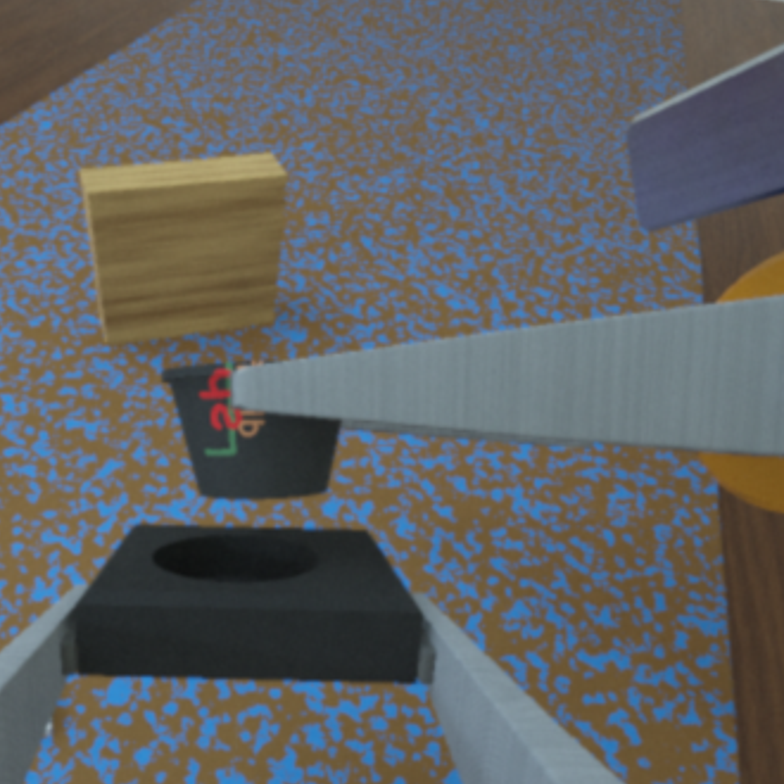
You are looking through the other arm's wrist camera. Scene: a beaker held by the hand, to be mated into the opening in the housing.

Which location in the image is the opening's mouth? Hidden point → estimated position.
(236, 556)

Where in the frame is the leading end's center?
(263, 491)

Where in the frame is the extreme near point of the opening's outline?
(233, 582)

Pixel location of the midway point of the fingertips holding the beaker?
(204, 394)

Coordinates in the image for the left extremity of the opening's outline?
(152, 554)

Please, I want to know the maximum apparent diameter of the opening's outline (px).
167 px

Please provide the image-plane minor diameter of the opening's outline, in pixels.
47 px

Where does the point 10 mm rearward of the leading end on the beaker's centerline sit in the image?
(261, 445)

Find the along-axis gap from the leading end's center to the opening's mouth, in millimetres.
13.4 mm

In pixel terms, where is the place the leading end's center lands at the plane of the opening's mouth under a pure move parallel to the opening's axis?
(261, 552)

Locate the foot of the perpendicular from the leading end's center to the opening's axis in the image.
(237, 494)

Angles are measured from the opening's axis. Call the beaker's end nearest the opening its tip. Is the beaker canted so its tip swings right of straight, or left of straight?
Right

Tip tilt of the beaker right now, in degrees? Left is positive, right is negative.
-3°

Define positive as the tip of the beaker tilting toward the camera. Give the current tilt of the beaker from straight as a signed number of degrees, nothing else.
5

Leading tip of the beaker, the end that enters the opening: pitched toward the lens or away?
Toward the lens
